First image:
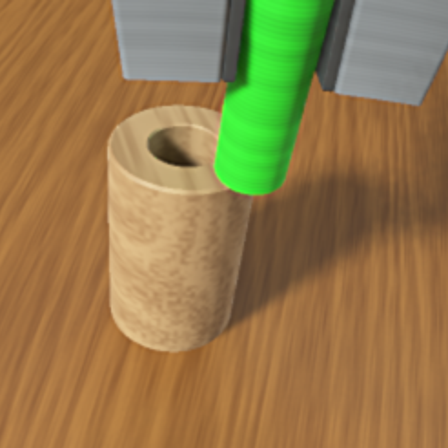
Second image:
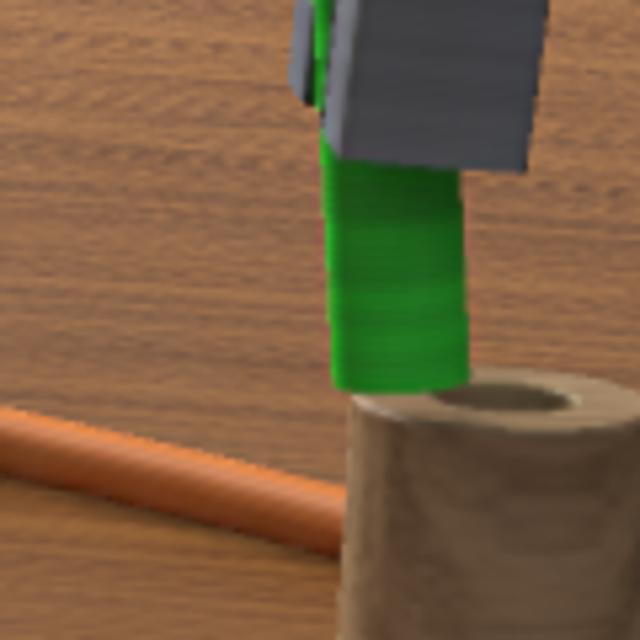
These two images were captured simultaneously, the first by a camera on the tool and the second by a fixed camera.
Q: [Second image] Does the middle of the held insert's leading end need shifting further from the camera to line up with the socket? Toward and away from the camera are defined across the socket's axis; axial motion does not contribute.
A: yes
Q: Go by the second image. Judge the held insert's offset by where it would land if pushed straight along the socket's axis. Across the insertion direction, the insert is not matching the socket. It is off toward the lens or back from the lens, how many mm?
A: Toward the lens, 8.3 mm.
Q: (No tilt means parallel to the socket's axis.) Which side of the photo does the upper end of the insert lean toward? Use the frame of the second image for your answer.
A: The left.
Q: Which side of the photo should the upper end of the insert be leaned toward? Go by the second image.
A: The right.
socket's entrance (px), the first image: [184, 144]
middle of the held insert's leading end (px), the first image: [250, 169]
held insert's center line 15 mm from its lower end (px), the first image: [271, 72]
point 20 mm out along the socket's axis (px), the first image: [197, 7]
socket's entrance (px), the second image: [504, 396]
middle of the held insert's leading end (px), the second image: [401, 379]
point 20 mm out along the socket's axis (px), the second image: [523, 82]
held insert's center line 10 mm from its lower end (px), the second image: [393, 219]
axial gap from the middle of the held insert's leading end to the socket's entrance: 0.0024 m
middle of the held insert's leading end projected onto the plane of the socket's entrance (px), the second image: [399, 418]
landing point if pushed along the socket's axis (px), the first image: [247, 184]
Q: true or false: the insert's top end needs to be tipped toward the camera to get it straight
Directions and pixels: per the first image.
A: false
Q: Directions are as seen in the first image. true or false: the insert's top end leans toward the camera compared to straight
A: true
